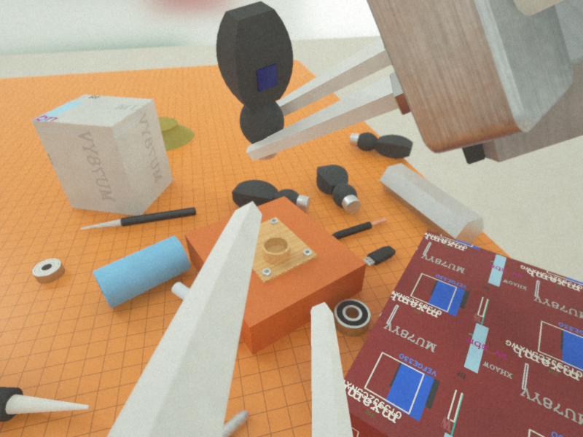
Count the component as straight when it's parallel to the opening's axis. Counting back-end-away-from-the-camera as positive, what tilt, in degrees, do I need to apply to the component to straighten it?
14.9 degrees

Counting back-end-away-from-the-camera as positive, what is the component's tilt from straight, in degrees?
-14.9 degrees

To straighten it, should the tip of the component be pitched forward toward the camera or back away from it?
The tip should be pitched forward toward the camera.

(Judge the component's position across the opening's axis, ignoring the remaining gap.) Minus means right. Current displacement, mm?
4 mm

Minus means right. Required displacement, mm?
-4 mm

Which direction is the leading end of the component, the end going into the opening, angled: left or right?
right

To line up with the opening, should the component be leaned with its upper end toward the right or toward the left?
Its upper end should be leaned toward the right.
